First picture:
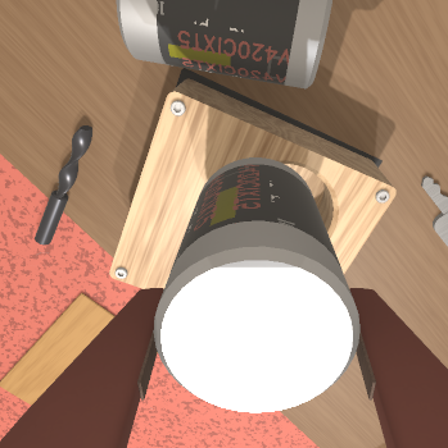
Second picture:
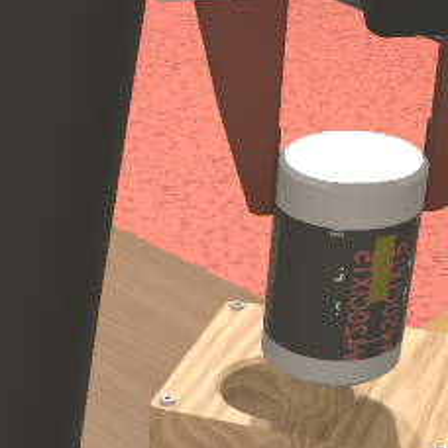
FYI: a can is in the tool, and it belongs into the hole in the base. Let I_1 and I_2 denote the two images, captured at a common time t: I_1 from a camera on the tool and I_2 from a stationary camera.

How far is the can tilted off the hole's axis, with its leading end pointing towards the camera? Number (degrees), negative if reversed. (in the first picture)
-4
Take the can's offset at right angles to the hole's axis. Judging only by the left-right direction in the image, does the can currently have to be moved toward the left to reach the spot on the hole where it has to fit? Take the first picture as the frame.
No
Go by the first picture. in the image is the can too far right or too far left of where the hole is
too far left
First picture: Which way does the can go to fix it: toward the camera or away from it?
Away from the camera, 11 mm.
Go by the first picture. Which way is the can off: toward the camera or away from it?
Toward the camera, 11 mm.
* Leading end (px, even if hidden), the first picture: [256, 213]
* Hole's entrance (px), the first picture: [281, 215]
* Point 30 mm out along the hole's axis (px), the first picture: [285, 250]
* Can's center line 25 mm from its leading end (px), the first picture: [256, 242]
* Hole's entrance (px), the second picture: [287, 387]
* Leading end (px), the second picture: [329, 354]
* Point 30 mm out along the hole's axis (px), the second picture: [294, 313]
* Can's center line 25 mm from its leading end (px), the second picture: [336, 291]
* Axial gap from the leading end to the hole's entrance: 19 mm
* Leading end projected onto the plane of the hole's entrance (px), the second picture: [324, 400]
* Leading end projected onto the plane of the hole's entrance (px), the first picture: [256, 194]
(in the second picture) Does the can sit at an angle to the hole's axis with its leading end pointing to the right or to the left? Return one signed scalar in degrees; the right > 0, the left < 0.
-1
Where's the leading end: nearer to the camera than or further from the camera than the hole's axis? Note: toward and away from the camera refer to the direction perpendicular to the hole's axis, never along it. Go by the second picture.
Nearer
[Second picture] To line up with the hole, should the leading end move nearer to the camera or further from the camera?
Further
